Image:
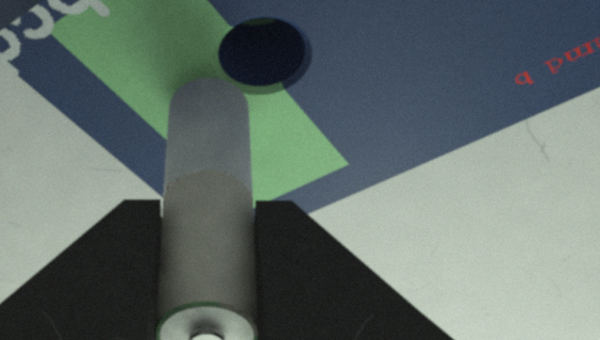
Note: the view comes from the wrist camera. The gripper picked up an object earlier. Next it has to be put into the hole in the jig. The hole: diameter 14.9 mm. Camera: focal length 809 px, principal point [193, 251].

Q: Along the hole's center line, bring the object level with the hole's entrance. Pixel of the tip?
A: [208, 101]
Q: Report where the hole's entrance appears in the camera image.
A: [261, 57]
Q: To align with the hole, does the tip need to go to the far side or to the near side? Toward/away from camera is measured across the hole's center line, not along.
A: near side
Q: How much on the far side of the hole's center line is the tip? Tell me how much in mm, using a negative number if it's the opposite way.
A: +9.4
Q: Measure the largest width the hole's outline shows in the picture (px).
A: 88 px
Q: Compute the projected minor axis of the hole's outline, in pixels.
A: 68 px
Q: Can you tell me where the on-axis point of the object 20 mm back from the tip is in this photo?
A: [208, 186]
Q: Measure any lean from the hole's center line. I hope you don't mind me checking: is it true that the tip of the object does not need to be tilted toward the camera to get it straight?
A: No
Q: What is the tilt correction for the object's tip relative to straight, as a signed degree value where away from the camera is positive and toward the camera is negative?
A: -6°
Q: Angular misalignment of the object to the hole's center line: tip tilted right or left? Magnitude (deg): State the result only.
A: right, 1°
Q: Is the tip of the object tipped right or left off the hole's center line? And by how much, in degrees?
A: right, 1°
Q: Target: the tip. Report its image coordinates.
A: [208, 109]
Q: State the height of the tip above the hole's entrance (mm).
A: 2.1 mm
